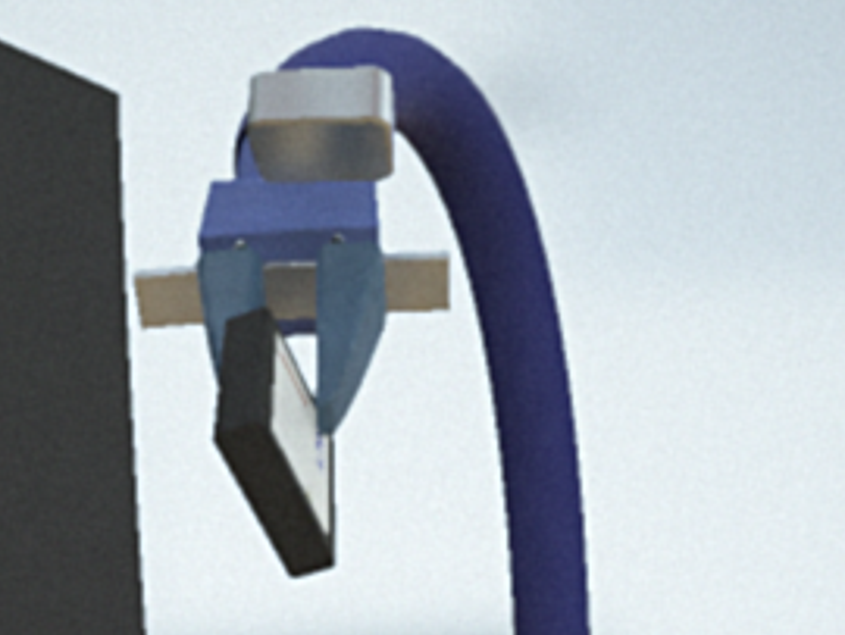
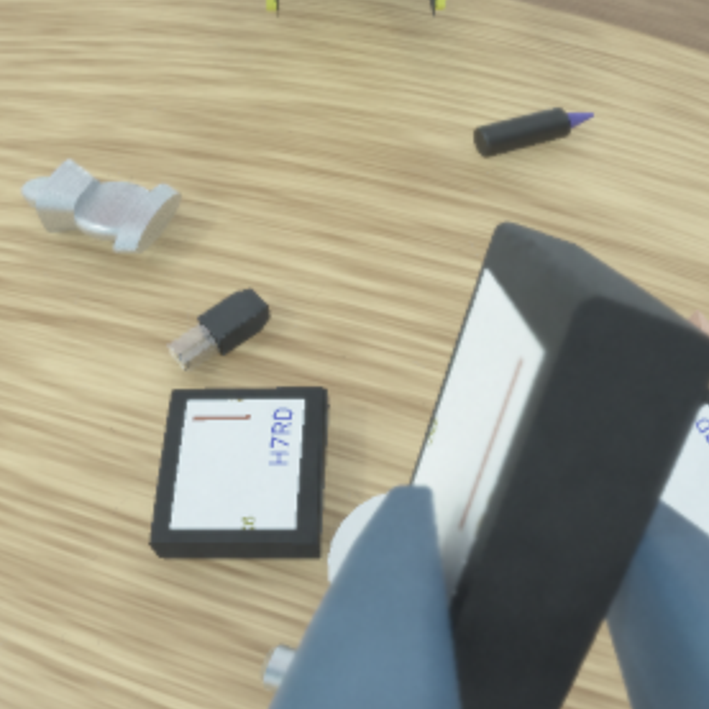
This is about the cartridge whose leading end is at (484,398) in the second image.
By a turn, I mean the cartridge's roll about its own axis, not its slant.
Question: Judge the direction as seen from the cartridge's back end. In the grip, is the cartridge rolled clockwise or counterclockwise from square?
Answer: Clockwise
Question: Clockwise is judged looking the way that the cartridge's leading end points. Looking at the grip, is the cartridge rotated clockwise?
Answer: Yes
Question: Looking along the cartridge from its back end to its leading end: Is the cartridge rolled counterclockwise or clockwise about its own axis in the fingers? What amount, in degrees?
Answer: Clockwise, 17 degrees
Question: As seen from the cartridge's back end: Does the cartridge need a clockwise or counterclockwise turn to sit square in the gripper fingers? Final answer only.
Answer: Counterclockwise
